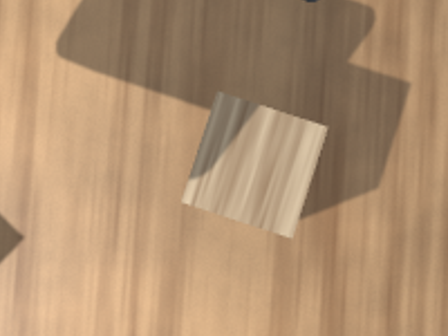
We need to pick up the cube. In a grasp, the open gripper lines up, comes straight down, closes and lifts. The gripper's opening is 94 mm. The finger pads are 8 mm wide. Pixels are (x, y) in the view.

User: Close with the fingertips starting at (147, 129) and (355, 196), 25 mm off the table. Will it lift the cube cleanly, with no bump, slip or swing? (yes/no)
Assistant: yes
